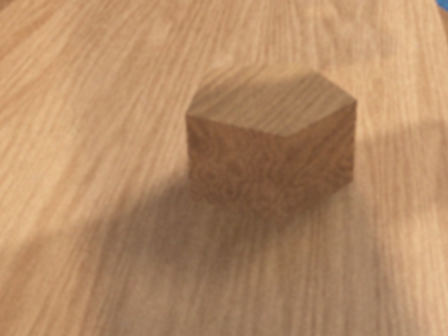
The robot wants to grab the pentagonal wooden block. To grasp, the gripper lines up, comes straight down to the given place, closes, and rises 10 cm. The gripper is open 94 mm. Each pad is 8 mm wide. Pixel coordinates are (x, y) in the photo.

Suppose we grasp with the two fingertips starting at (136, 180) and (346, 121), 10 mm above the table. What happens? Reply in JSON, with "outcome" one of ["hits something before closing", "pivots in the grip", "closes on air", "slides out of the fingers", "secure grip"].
{"outcome": "secure grip"}
